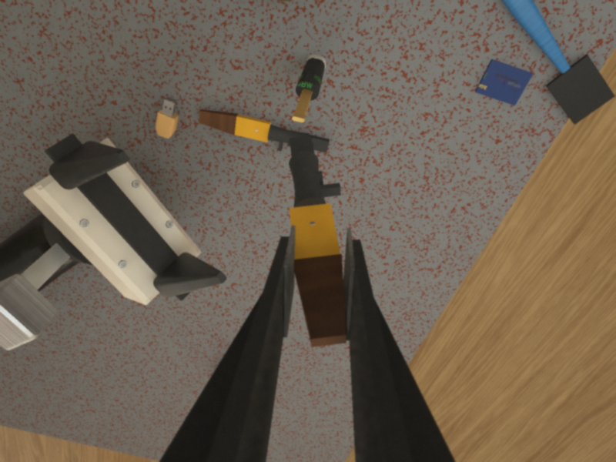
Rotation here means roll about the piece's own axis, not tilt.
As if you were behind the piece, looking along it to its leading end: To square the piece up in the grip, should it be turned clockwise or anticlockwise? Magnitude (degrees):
5.1 degrees clockwise
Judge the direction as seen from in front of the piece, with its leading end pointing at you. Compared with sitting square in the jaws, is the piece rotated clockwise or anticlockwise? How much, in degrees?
5.1 degrees clockwise
